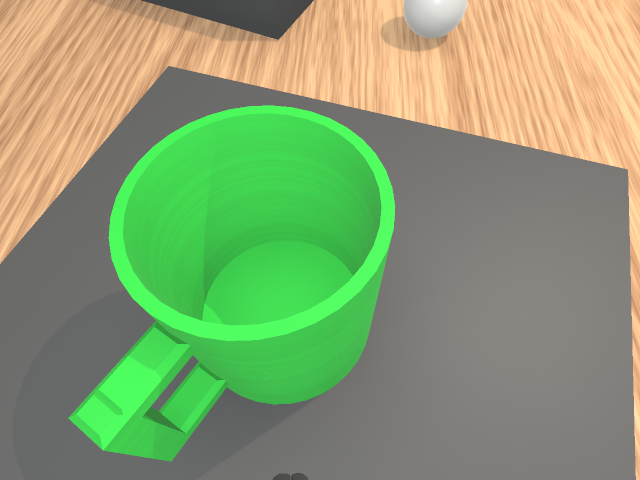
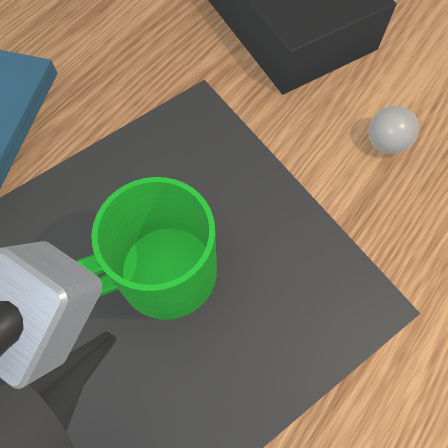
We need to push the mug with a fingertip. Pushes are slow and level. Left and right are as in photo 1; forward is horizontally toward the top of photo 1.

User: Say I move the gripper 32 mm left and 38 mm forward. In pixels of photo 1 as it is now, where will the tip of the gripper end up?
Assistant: [186, 327]

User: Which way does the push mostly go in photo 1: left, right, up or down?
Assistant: up

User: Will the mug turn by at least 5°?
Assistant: Yes

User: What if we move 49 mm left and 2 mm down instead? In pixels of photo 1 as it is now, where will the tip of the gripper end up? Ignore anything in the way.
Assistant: [95, 479]

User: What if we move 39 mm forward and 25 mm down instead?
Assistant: [301, 350]

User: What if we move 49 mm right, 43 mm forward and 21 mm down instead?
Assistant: [445, 332]

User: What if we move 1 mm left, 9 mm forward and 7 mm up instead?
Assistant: [285, 433]

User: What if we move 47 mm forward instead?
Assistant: [296, 298]
